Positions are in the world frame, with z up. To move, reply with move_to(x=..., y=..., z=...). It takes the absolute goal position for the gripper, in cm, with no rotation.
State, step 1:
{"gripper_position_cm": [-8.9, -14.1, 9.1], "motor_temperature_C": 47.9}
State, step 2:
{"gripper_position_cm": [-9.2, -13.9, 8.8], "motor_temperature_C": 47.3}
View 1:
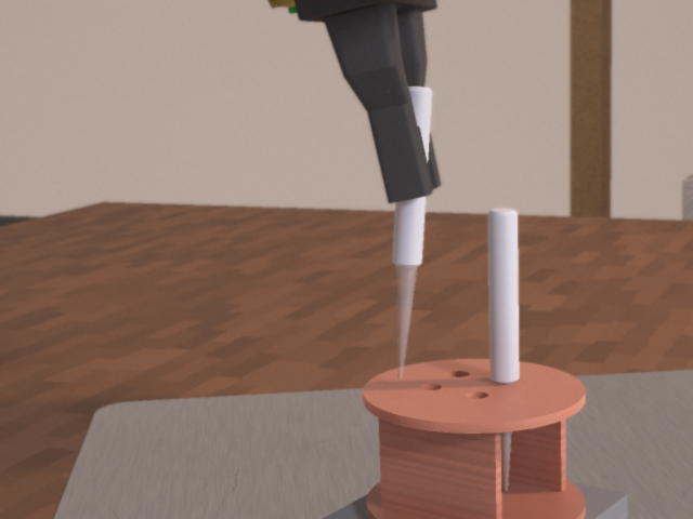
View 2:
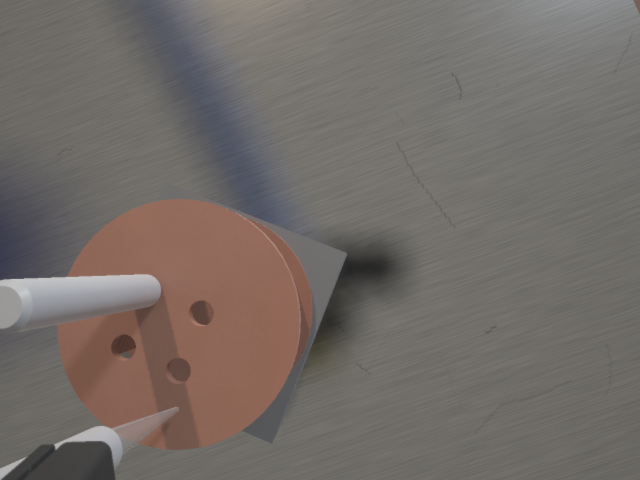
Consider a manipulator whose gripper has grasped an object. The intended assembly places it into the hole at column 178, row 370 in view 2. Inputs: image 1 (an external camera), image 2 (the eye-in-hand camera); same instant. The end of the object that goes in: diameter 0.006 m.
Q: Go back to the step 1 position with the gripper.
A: move_to(x=-8.9, y=-14.1, z=9.1)
